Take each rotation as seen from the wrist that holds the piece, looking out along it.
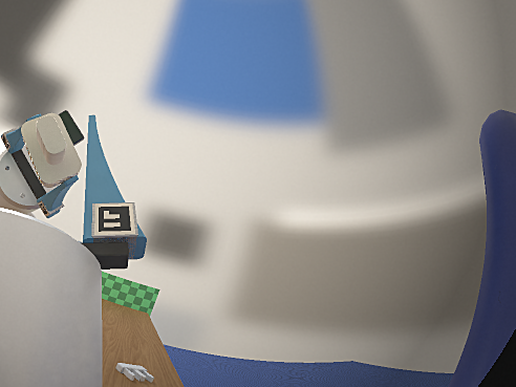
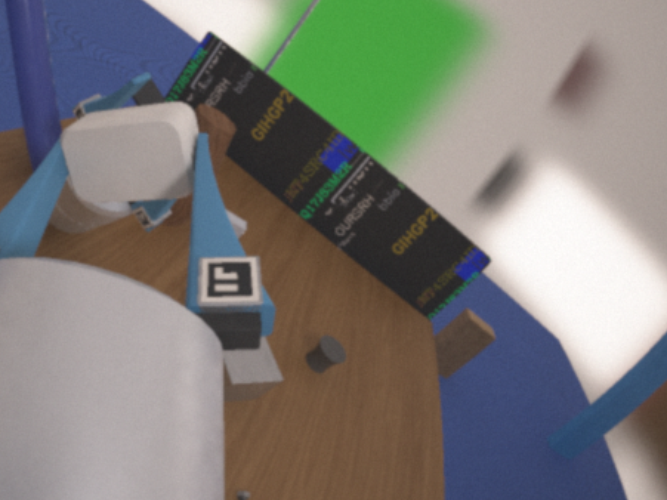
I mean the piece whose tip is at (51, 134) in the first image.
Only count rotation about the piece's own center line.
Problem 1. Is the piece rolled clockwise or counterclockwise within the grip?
Counterclockwise

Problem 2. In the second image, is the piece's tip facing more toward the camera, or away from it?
Away

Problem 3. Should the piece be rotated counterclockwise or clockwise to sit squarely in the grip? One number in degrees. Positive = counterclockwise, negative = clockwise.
-7.6
